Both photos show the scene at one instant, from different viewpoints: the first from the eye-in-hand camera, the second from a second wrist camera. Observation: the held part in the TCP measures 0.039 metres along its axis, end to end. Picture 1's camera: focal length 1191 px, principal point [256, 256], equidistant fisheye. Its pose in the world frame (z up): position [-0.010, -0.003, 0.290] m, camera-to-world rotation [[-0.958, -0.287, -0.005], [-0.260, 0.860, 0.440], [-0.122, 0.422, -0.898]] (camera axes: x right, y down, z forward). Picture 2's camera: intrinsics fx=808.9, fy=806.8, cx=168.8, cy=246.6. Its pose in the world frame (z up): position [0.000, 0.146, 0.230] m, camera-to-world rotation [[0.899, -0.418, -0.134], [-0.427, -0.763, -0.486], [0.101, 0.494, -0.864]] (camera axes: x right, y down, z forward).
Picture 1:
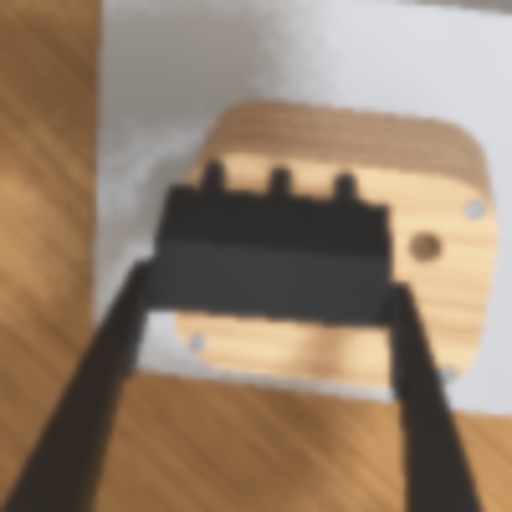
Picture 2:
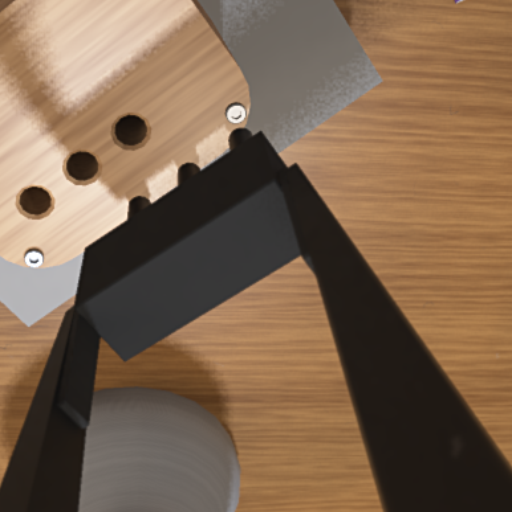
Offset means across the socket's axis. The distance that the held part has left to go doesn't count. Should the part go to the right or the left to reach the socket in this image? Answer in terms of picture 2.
The left

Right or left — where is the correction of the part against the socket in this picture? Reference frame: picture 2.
Left

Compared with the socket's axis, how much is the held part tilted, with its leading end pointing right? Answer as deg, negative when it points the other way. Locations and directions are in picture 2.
5.6

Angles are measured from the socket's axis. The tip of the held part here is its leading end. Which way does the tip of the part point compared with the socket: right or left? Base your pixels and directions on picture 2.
Right

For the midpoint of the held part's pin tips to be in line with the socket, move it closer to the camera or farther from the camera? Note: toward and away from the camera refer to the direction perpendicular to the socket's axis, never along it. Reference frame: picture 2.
closer

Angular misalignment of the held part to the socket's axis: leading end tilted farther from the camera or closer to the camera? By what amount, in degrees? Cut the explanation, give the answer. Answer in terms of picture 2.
farther, 1.8°
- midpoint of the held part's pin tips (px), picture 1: [281, 176]
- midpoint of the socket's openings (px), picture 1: [362, 241]
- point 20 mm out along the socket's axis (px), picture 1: [357, 288]
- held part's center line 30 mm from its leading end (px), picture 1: [273, 258]
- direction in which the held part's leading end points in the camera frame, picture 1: [0.06, -0.50, 0.87]
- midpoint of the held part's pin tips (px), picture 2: [189, 173]
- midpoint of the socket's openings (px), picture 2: [82, 167]
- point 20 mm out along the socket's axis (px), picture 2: [83, 214]
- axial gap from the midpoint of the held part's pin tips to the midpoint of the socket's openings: 3.6 mm
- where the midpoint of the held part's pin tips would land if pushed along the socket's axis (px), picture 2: [187, 166]
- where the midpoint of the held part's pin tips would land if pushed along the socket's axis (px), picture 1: [283, 169]
